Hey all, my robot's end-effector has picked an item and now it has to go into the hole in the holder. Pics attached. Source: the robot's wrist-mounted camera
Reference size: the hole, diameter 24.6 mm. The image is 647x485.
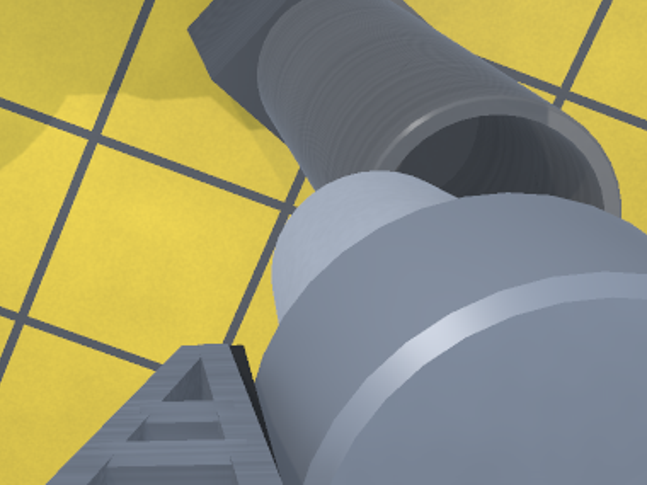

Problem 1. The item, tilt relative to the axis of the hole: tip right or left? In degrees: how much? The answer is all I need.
2.8° left

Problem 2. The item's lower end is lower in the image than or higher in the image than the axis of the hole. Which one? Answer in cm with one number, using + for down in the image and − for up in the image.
-0.33

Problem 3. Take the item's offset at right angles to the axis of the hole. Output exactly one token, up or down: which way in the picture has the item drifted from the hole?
up

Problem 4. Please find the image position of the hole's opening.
x=490, y=223

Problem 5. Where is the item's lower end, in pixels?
x=372, y=268

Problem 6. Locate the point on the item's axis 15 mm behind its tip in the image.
x=437, y=355

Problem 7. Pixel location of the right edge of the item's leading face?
x=473, y=266

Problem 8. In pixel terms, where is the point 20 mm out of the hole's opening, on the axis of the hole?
x=578, y=313

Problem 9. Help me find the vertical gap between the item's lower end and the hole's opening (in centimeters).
1.80

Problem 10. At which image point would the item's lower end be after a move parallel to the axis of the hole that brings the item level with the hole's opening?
x=325, y=194
